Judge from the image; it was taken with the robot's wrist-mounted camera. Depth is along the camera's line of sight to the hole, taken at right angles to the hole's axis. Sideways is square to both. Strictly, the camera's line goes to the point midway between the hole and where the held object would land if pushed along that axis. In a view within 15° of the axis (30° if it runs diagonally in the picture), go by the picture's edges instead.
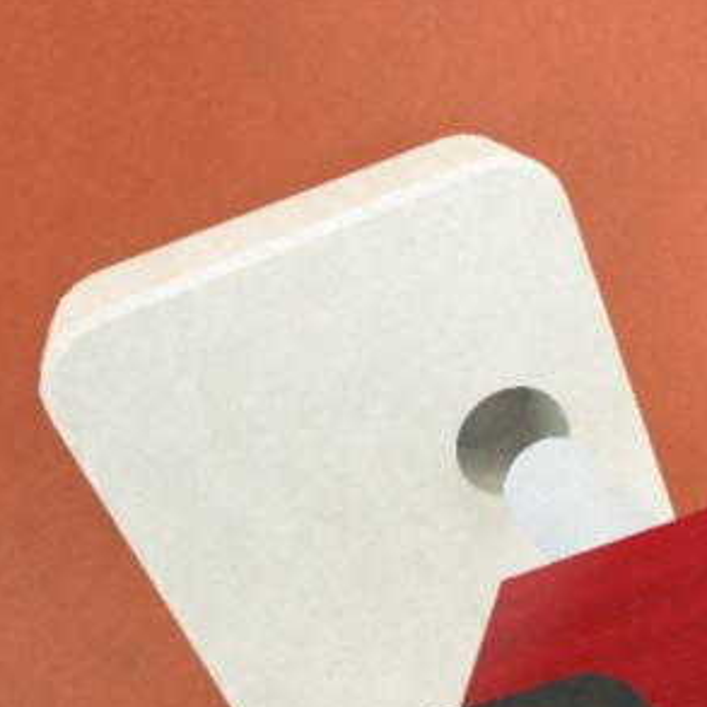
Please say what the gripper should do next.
Move the gripped piece 3.0 mm toward the camera. Then guide it straight in.

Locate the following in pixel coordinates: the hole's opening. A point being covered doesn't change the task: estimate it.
[513, 442]

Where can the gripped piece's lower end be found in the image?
[550, 482]

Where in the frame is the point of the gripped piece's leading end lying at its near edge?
[524, 450]

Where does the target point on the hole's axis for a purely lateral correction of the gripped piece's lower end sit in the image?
[530, 463]

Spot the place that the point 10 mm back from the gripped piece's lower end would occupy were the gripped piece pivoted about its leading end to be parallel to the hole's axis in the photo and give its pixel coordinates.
[590, 531]

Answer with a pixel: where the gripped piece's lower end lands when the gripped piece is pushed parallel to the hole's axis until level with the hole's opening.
[533, 461]
